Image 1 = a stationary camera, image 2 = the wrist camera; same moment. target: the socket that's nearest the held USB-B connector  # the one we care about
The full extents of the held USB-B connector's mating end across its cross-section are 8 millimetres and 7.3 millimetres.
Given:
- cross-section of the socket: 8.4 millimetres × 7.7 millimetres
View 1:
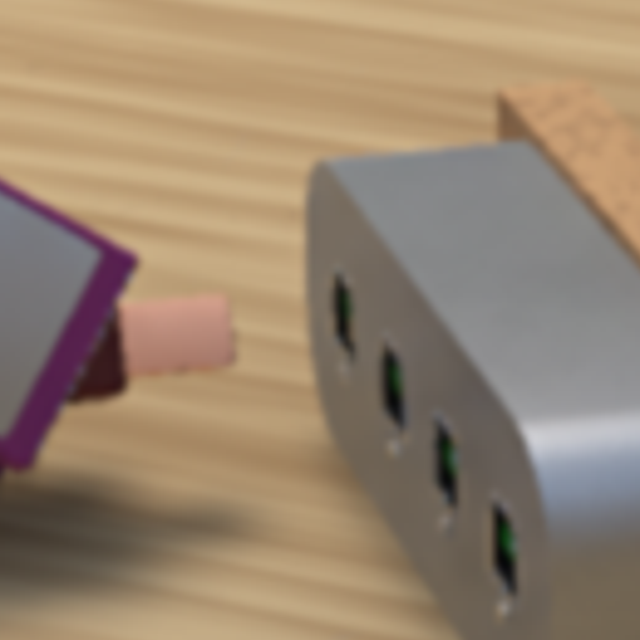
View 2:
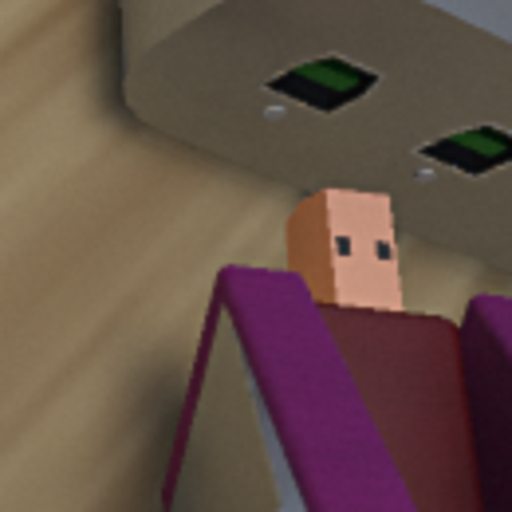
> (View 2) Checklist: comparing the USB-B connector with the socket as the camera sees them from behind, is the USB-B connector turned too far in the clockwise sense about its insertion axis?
No
